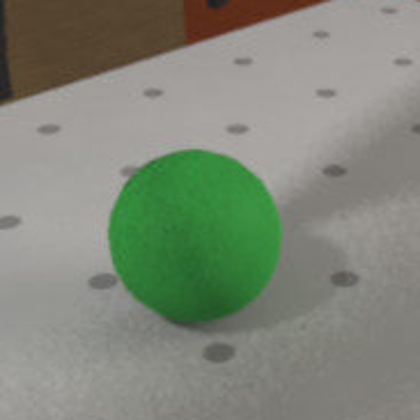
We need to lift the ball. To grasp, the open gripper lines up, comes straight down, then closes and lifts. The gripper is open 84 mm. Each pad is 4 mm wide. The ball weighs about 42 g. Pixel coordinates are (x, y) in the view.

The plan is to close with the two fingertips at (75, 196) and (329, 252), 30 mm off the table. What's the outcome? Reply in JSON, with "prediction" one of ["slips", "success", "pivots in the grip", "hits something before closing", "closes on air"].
{"prediction": "success"}
